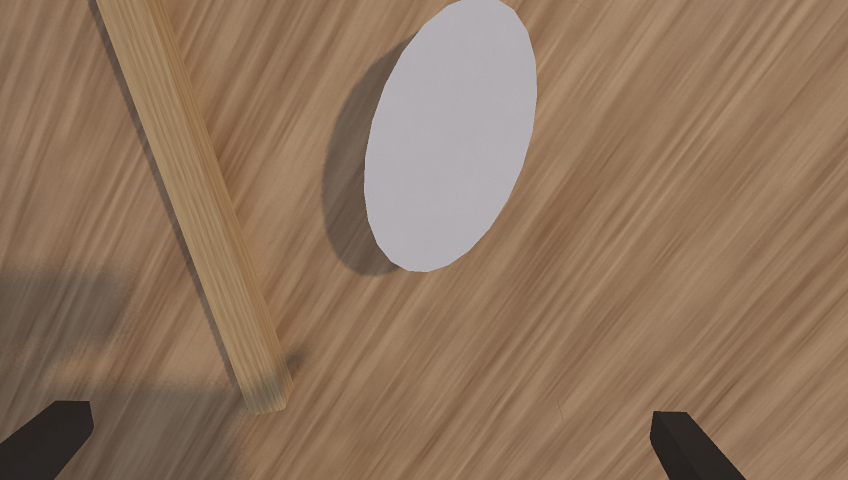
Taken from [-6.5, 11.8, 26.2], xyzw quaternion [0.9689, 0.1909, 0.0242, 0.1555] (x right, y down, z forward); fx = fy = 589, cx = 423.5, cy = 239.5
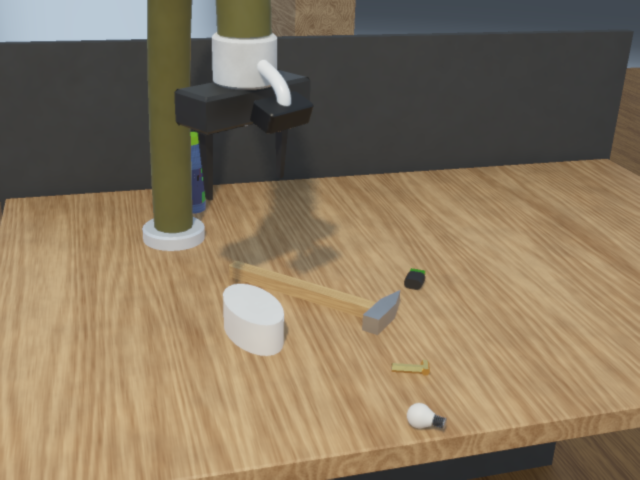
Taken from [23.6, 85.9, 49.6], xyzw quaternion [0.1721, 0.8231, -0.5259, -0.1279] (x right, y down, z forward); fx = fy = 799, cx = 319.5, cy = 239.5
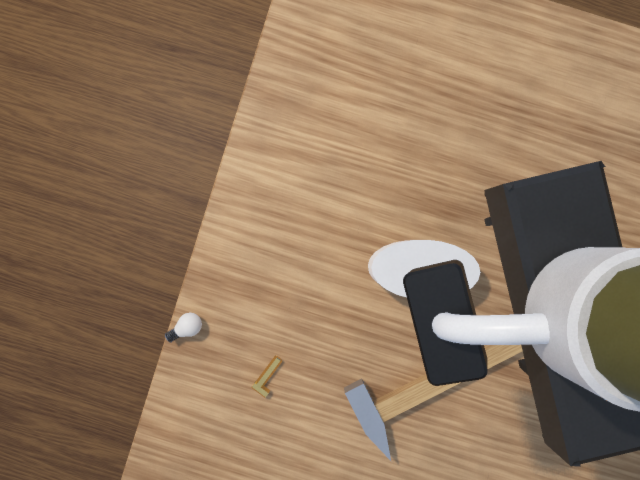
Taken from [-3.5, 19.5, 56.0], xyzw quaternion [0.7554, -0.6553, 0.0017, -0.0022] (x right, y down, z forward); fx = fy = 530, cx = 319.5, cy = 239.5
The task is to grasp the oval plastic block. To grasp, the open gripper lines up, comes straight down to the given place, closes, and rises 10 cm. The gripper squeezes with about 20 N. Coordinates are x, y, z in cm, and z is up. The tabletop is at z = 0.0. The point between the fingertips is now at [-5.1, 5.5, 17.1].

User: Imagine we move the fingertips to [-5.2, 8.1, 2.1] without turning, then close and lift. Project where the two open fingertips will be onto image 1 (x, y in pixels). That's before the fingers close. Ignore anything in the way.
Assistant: [303, 147] and [549, 150]

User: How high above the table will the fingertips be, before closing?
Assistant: 2.1 cm

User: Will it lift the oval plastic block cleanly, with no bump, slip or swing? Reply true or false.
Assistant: true

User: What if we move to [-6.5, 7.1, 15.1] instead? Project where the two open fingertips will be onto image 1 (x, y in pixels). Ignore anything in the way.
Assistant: [94, 273] and [593, 281]

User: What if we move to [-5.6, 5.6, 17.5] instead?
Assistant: [52, 414] and [638, 425]

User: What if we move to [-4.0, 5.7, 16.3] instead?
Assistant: [174, 400] and [692, 409]

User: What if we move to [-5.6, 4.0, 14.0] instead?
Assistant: [130, 381] and [554, 389]

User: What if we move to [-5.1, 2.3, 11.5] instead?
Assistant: [174, 387] and [526, 393]
